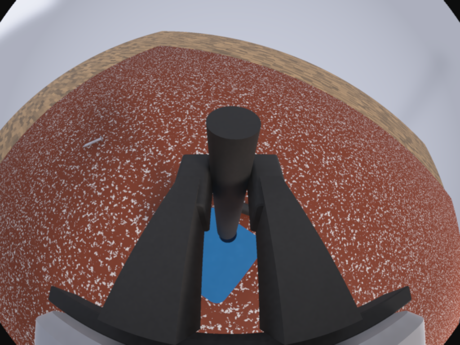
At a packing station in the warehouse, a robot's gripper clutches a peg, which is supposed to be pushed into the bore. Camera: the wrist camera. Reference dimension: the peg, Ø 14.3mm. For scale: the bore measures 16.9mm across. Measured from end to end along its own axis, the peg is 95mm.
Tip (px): (226, 230)
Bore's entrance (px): (227, 233)
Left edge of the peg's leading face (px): (217, 229)
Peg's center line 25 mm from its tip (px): (227, 218)
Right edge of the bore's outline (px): (236, 233)
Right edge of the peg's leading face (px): (236, 230)
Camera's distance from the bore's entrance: 16.0 cm
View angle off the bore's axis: 3 deg
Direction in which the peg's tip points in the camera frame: [-0.03, 0.58, 0.81]
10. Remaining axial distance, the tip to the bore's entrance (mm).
Can't tell exactly from nearly end-on: about 19 to 36 mm. A look from the side would help.
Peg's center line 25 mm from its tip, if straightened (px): (226, 226)
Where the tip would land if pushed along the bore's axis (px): (227, 232)
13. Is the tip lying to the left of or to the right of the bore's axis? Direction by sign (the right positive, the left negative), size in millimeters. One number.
0
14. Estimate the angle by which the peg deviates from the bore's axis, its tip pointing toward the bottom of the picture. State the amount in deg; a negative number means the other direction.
+12
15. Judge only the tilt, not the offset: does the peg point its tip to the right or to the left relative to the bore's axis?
Left
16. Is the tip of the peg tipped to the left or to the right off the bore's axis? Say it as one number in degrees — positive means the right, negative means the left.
-2
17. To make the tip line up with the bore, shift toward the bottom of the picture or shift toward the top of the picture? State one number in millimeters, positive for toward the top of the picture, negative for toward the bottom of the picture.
-1
